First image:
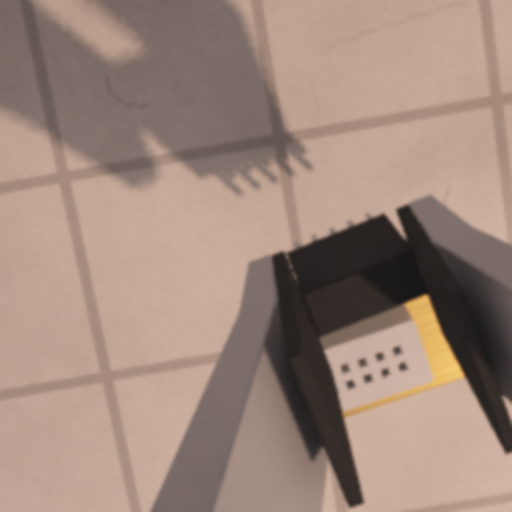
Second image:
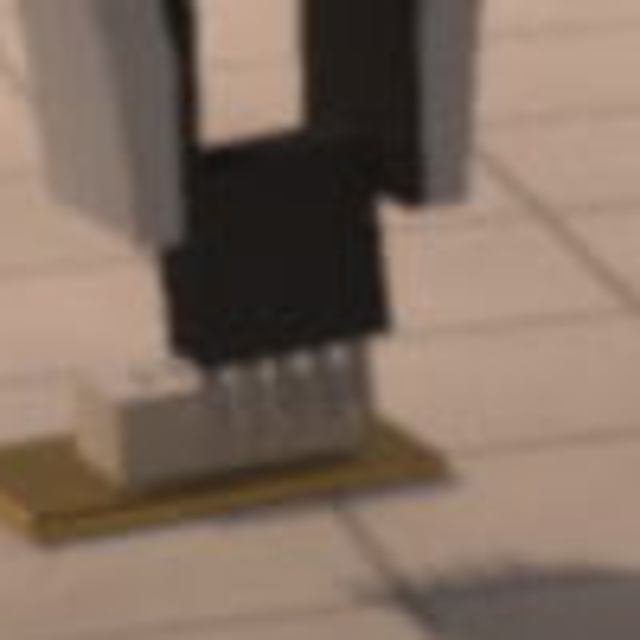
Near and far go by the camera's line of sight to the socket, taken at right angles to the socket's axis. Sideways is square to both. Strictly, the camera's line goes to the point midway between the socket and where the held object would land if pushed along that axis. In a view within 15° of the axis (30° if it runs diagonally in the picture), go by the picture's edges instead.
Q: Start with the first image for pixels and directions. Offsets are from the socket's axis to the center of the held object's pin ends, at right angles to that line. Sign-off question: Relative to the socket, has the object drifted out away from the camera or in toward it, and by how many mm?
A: In toward the camera, 28 mm
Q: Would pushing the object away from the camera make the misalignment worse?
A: No
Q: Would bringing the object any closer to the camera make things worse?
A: Yes
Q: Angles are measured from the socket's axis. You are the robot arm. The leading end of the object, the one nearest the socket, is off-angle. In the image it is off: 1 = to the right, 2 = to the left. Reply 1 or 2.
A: 2
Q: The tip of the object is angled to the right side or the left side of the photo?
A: It is angled to the left side.
